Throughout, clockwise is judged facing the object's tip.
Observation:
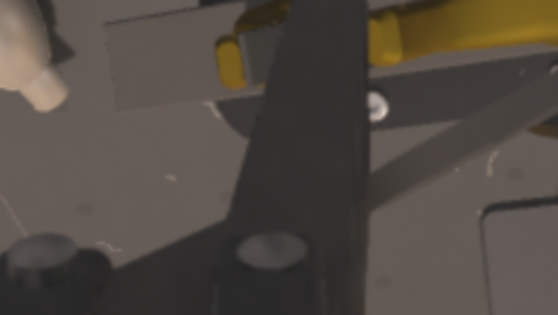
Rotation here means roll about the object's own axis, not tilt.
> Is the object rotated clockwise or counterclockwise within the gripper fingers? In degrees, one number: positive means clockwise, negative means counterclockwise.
+28
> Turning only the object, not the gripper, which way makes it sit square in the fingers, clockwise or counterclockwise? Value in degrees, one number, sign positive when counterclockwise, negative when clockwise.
+28
